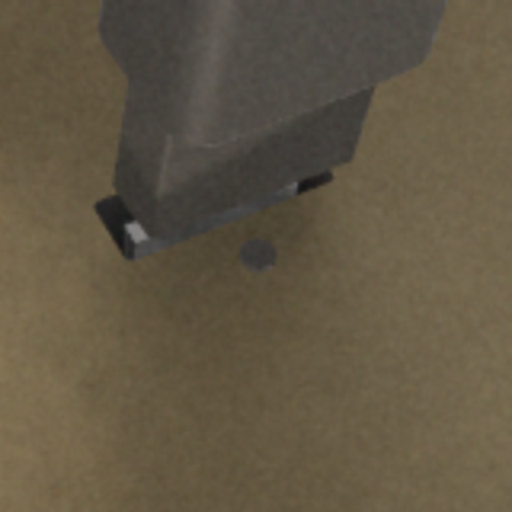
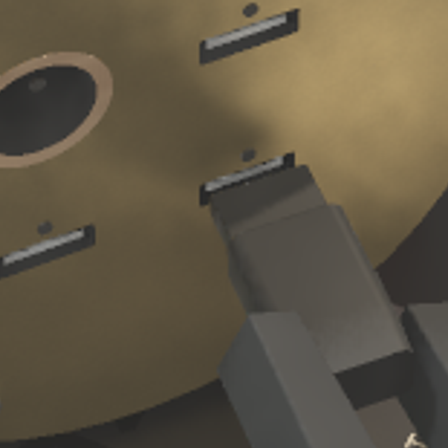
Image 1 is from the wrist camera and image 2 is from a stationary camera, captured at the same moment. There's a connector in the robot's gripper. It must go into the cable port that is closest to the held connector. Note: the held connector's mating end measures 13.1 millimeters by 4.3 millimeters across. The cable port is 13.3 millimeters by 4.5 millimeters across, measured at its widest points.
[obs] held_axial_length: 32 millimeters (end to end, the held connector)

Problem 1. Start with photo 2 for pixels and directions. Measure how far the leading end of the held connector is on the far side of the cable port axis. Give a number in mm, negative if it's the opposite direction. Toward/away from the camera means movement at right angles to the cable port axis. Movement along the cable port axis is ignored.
-2
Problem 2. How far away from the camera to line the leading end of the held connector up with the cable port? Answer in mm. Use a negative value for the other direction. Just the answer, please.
2
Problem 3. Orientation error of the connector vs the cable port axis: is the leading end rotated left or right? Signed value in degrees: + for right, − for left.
3
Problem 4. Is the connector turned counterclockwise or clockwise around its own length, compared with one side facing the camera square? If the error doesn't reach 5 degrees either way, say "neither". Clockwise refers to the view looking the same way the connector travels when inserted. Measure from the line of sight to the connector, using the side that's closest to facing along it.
Clockwise
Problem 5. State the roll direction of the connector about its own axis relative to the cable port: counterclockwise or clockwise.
Counterclockwise
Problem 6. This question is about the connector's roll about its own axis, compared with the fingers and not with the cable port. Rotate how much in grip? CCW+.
-28°
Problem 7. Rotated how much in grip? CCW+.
+28°
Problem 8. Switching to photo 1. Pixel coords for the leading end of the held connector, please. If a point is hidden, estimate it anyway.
(233, 174)
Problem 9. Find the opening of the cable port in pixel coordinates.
(214, 191)
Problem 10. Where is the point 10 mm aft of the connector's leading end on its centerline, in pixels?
(268, 23)
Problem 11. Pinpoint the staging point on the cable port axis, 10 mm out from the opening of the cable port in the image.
(235, 52)
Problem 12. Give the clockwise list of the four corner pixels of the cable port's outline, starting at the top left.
(90, 203), (298, 122), (337, 179), (127, 263)
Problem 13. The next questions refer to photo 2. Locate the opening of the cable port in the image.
(247, 179)
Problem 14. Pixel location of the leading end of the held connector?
(258, 188)
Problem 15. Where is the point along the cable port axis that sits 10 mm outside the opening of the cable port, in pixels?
(281, 236)
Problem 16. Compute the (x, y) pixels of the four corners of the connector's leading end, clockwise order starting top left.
(208, 194), (306, 161), (306, 182), (209, 215)
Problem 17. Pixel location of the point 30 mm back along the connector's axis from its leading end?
(350, 372)
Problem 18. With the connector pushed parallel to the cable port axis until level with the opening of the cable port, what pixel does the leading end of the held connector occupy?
(247, 171)
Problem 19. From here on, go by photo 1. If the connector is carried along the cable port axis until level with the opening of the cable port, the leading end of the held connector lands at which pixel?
(226, 213)
